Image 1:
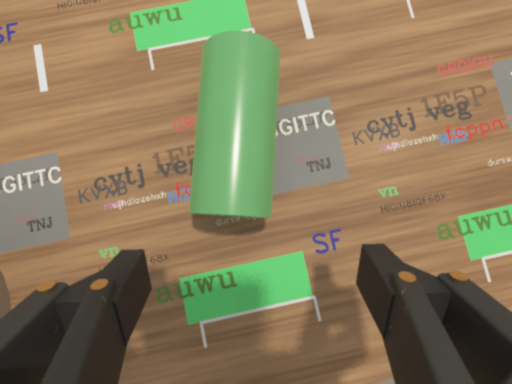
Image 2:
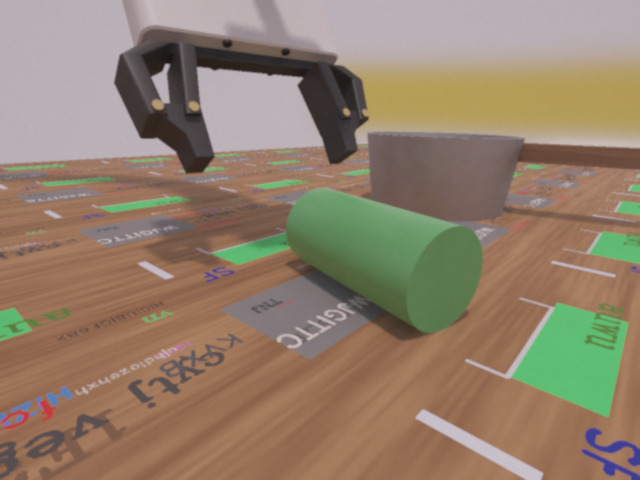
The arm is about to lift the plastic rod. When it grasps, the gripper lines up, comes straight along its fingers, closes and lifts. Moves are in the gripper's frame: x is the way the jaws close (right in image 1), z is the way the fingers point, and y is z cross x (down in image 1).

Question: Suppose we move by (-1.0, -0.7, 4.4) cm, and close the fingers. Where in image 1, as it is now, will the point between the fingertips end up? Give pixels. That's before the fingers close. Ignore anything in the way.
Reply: (232, 198)

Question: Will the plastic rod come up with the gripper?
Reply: Yes

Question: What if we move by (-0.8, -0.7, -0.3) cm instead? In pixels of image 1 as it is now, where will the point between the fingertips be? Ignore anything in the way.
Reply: (231, 256)
